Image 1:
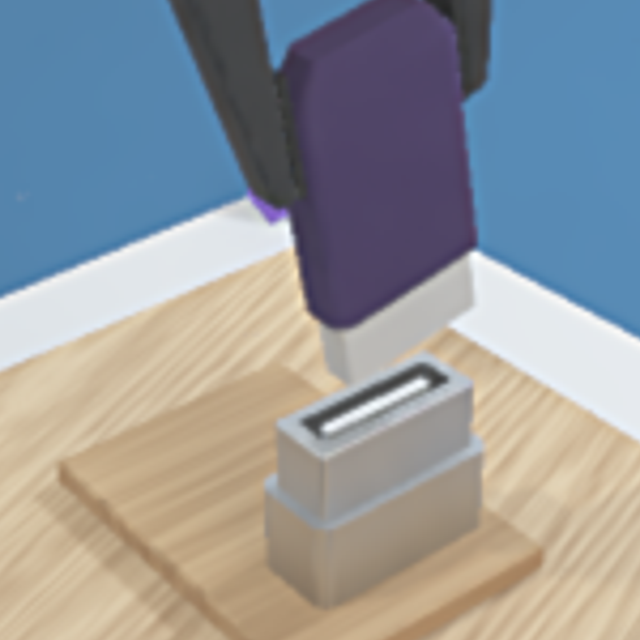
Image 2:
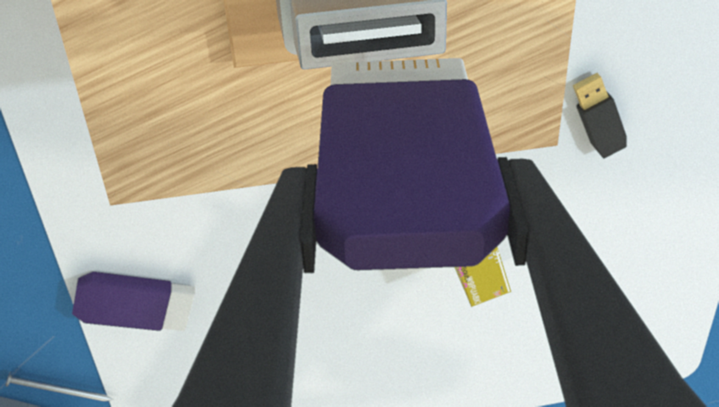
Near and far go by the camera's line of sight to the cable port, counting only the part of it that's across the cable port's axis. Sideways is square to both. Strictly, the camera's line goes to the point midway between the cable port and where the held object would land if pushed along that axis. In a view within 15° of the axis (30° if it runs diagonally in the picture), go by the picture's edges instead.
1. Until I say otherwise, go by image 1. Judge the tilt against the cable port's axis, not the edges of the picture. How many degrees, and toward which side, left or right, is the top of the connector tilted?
8 degrees, left
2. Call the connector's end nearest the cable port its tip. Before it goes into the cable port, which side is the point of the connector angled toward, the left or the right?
It's angled toward the right.
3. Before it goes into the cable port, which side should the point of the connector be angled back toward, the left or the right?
It should be angled back toward the left.
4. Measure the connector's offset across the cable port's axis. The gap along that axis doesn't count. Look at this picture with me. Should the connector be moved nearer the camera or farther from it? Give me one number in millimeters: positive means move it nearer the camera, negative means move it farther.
-1 mm
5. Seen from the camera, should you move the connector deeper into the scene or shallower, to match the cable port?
Deeper
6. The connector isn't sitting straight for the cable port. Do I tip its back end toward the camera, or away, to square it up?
Away
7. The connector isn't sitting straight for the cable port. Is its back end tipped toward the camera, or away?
Toward
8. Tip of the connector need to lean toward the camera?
Yes
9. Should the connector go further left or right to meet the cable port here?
left
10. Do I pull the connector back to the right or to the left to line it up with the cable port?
left
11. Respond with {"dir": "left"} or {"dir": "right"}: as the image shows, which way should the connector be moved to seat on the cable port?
{"dir": "left"}
